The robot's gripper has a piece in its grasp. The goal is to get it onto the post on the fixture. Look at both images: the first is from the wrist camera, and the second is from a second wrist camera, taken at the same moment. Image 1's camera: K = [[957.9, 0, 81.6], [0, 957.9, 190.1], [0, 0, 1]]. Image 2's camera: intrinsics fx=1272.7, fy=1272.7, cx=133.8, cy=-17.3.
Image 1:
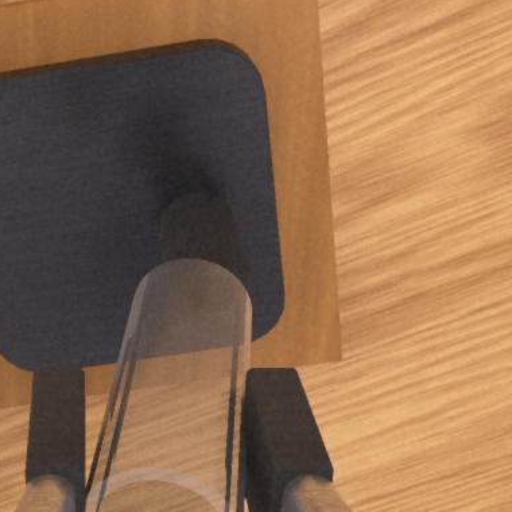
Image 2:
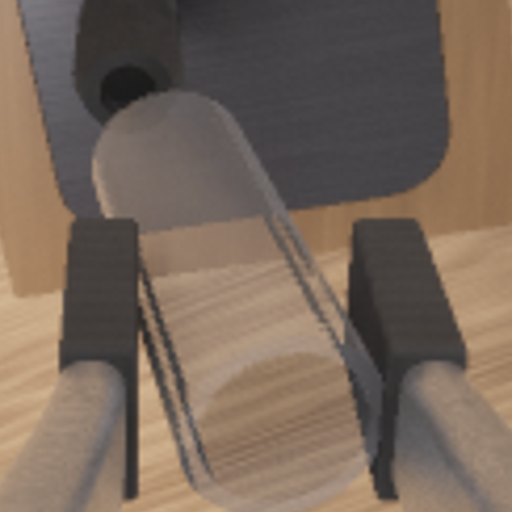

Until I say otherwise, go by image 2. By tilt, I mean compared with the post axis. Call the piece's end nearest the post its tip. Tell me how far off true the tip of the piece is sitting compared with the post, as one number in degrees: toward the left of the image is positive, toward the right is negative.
10°

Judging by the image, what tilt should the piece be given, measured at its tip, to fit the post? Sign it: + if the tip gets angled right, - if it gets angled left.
10°

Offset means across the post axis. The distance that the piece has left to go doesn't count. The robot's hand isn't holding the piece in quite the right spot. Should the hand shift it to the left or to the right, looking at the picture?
It should shift it to the left.

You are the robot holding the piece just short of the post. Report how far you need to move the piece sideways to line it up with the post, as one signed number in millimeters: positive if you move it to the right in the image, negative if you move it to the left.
-5 mm

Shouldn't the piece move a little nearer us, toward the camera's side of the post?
Yes

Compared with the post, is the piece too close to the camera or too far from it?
Too far
